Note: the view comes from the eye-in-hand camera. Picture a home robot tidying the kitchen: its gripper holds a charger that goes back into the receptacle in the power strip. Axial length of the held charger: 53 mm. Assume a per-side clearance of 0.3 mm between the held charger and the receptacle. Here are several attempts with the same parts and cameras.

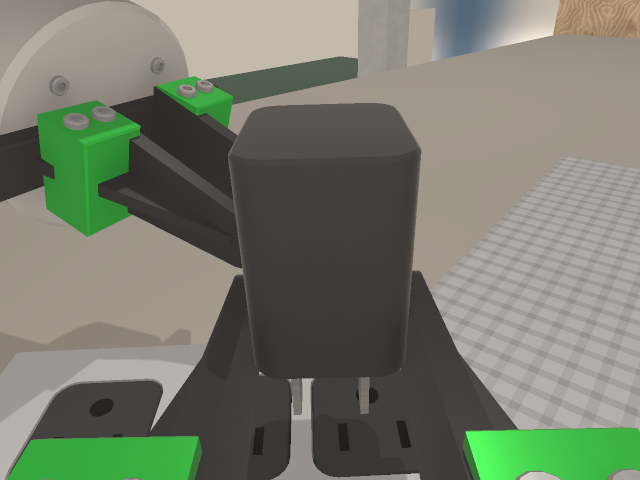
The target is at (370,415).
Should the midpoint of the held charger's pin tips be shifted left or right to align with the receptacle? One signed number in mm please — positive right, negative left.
8.5
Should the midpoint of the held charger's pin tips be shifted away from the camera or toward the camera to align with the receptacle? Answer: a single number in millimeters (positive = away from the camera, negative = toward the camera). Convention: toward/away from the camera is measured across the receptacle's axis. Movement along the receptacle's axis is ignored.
2.1
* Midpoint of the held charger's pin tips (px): (330,383)
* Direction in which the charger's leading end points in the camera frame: [0.03, 0.87, 0.49]

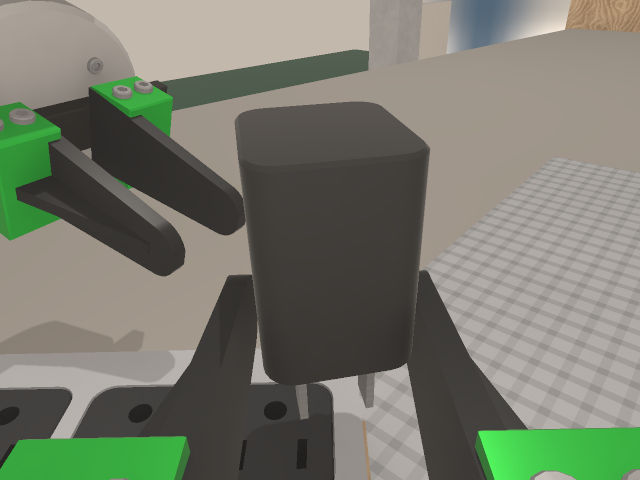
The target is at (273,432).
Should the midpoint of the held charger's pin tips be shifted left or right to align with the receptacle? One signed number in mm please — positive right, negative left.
-12.4
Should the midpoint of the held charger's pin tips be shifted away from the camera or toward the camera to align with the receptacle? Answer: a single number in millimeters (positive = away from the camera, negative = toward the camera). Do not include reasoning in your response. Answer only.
-1.5
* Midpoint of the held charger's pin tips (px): (328,382)
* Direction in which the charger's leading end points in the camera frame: [0.03, 0.87, 0.50]

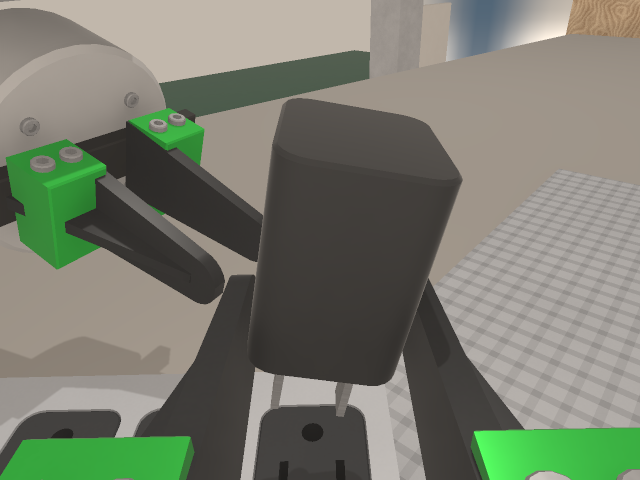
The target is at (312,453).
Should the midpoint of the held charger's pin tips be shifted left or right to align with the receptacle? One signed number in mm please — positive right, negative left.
0.0
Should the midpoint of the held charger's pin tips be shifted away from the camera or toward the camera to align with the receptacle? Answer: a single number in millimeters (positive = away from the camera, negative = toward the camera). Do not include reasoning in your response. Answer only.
-0.2
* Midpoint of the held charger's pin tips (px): (307,380)
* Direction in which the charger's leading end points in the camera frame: [-0.17, 0.85, 0.50]

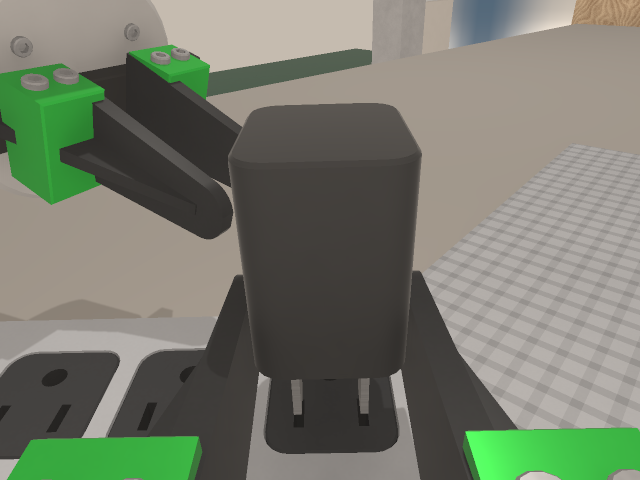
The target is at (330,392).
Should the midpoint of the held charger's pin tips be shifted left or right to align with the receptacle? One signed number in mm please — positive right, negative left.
0.0
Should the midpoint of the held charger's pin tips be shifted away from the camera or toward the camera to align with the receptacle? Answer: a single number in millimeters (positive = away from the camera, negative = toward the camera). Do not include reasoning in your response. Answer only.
0.0
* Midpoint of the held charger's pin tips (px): (330,382)
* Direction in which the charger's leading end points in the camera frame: [0.03, 0.87, 0.50]
